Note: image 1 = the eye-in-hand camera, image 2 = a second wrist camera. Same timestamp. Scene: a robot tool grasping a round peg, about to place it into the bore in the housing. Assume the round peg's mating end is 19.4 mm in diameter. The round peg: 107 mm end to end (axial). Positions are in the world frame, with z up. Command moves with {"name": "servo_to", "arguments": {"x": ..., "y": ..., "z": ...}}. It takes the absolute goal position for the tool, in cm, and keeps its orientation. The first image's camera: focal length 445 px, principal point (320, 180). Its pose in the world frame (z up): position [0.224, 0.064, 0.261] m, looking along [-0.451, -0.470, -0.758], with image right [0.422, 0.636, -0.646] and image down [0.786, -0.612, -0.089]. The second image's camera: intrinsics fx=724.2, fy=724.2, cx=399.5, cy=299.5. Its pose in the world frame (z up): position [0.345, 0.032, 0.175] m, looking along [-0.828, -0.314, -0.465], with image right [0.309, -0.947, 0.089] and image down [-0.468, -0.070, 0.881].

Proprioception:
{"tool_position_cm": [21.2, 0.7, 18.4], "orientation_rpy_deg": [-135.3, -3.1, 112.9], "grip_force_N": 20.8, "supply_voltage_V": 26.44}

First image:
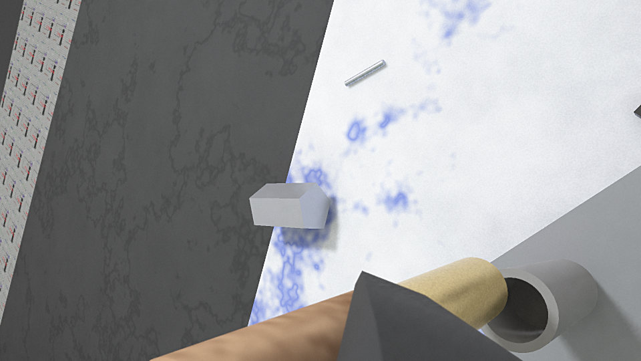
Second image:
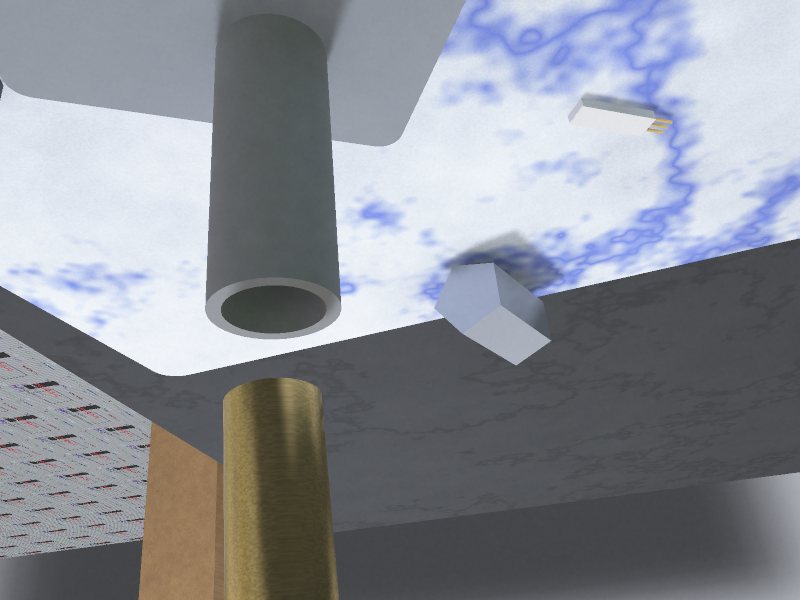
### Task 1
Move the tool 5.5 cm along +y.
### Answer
{"name": "servo_to", "arguments": {"x": 21.2, "y": 6.2, "z": 18.4}}
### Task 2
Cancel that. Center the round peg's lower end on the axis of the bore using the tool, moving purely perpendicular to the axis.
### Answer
{"name": "servo_to", "arguments": {"x": 22.2, "y": 0.8, "z": 18.4}}
